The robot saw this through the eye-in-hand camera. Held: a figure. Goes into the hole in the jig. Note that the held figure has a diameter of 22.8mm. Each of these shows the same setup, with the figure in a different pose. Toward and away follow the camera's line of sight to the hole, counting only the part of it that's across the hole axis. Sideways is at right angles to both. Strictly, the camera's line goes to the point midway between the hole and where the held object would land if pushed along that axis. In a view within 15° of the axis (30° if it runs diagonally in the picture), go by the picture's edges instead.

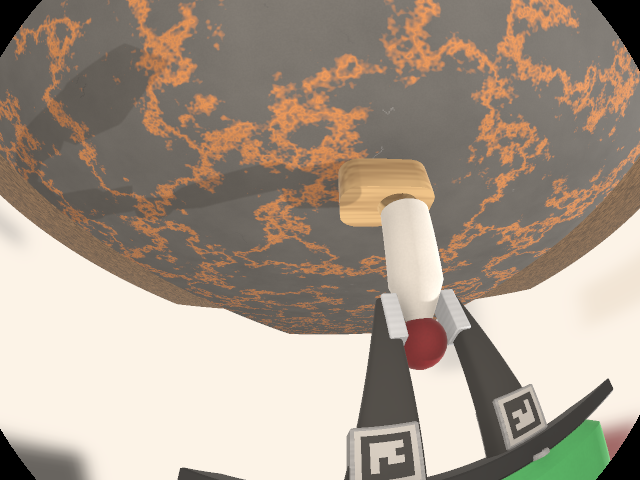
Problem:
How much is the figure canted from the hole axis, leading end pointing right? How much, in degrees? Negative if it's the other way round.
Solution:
0.7
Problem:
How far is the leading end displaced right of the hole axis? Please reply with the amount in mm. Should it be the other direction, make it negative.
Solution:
2.6
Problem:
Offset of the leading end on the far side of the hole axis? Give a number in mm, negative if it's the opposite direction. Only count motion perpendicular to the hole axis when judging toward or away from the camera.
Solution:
-17.9
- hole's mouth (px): x=397, y=206
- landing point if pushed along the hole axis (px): x=398, y=185

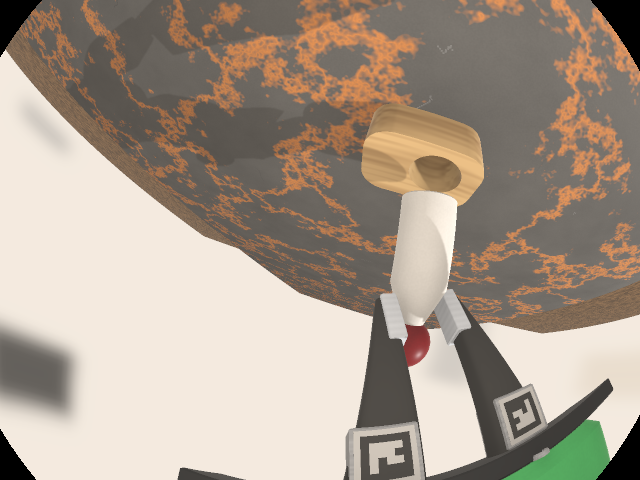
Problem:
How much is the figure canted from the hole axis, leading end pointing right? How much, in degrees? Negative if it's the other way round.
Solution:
-2.5
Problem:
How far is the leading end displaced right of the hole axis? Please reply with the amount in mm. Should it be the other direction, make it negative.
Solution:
-1.2
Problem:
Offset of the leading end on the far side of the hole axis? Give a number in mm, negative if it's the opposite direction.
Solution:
-1.6
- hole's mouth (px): x=434, y=175
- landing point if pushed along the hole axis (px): x=432, y=172

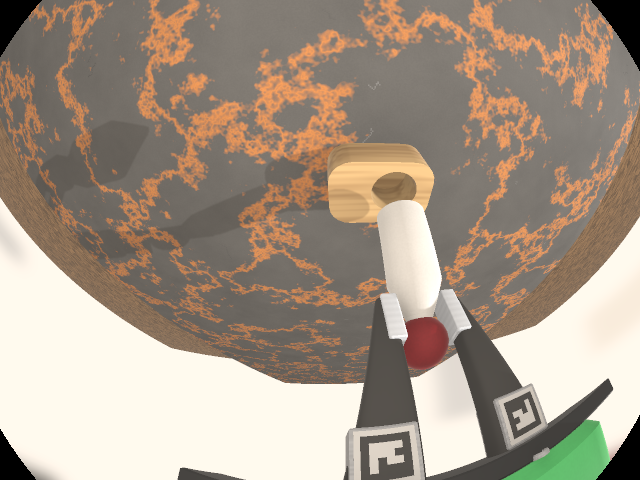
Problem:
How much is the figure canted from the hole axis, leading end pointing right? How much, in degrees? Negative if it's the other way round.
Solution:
4.1
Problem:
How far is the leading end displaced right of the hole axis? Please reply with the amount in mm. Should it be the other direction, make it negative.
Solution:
-1.0
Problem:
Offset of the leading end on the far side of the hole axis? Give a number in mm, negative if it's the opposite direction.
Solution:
2.9
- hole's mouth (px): x=394, y=192
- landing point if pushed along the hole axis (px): x=393, y=196

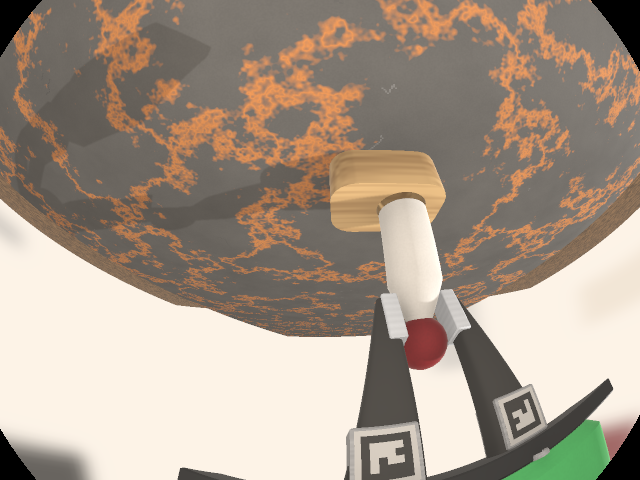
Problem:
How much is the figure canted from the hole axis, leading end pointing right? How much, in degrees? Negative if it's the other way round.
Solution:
0.0
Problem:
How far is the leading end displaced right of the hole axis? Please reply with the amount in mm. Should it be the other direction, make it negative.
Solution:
0.0
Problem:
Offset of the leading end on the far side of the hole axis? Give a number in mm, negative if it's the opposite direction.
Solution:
0.0
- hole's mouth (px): x=401, y=208
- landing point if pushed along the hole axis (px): x=401, y=208

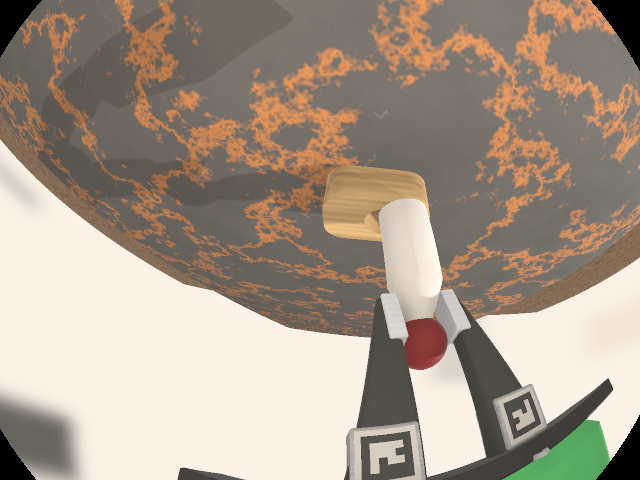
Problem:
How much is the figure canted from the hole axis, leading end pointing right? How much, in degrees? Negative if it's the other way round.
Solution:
-7.7
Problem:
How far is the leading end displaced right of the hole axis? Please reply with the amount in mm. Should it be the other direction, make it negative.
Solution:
7.6
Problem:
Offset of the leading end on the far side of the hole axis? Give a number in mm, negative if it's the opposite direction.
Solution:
-11.1
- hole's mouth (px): x=387, y=222
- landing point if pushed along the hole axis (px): x=402, y=209

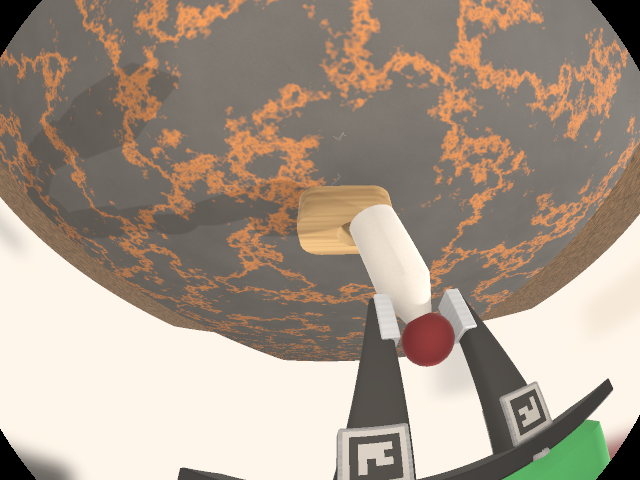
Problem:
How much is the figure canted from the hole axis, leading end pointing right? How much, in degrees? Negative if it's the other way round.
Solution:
-16.4
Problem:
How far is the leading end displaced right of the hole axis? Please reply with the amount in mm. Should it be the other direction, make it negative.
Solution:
7.9
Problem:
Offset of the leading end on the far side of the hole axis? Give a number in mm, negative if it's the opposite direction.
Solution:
-19.6
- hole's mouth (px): x=357, y=234
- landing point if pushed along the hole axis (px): x=369, y=208
